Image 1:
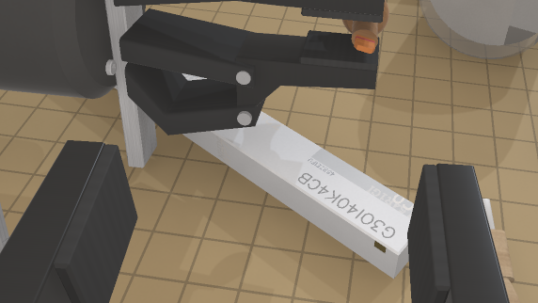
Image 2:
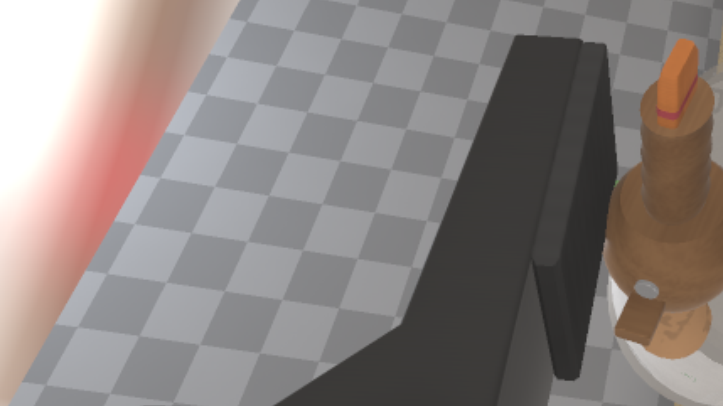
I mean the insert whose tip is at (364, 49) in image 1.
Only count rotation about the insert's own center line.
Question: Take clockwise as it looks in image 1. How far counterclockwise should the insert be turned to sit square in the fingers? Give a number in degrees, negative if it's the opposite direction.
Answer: +14.4
